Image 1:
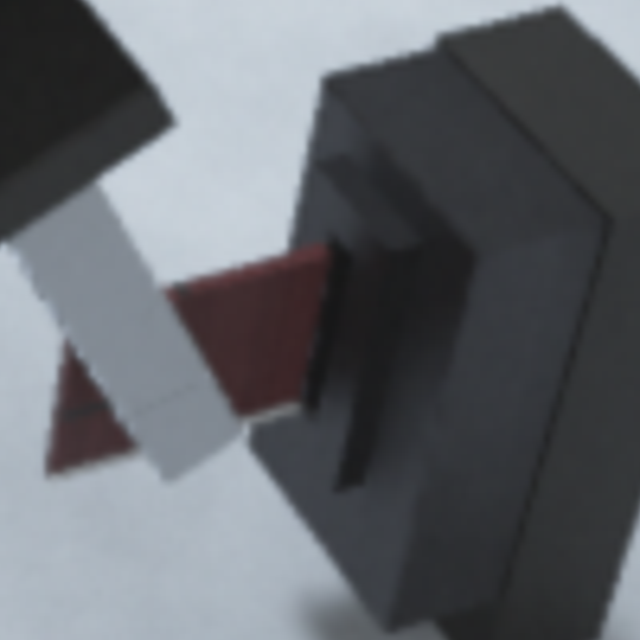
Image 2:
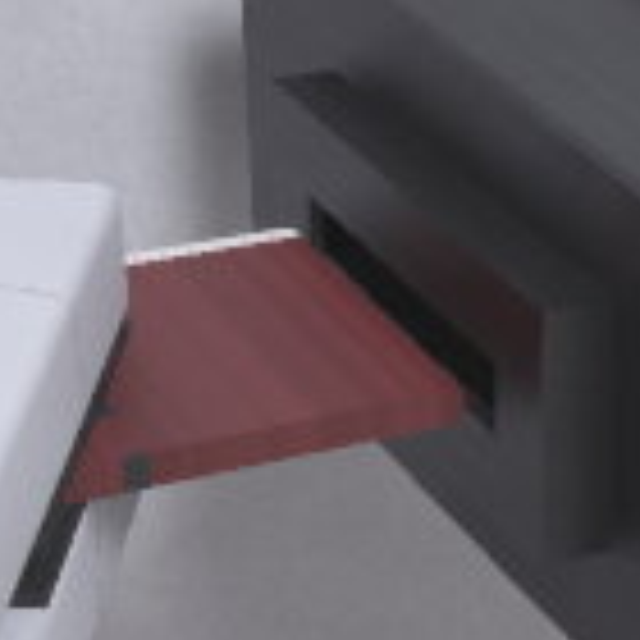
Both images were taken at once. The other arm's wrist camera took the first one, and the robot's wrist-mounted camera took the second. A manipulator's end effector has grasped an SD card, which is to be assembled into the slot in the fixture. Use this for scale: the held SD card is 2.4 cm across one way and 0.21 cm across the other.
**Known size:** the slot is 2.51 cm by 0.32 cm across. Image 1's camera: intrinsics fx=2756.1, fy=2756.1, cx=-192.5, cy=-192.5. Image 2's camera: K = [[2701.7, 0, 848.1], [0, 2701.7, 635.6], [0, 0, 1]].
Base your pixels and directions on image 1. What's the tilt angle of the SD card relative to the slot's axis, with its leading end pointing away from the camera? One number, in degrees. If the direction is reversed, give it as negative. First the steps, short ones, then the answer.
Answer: Leading end at (310, 328)
30 mm back along its center line: (74, 395)
If it were straight, that would be at (74, 395)
The difference has a component of 0.0 px away from the camera
At about 3.68 px/mm, that's 0.0 / 3.68 = 0.0 mm
Its tail end leans asin(0.0 / 30) = 0° that way
=> 0

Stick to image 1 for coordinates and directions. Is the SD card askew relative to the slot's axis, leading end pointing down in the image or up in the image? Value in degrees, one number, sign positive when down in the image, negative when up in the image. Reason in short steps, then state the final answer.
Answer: Leading end at (310, 328)
30 mm back along its center line: (74, 395)
If it were straight, that would be at (74, 395)
The difference has a component of 0.0 px down in the image
At about 9.46 px/mm, that's 0.0 / 9.46 = 0.0 mm
Its tail end leans asin(0.0 / 30) = 0° that way
=> 0

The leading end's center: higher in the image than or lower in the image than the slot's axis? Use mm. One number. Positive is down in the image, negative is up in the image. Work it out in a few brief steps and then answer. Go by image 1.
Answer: Leading end at (310, 328), slot at (322, 330)
Gap along the axis ≈ 1.8 mm
Pushed straight in, it lands at (323, 324)
Its miss has a component of 5.6 px up in the image
Scale that way ≈ 9.12 px/mm
Offset = 5.6 / 9.12 = 0.6 mm
=> -0.6
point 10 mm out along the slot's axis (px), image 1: (246, 352)
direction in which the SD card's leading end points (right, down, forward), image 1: [0.92, -0.17, 0.36]
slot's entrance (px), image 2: (397, 309)
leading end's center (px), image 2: (375, 319)
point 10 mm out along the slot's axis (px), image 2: (234, 339)
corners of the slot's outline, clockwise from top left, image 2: (312, 206), (491, 371), (491, 422), (313, 254)
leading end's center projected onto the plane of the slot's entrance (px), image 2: (403, 314)
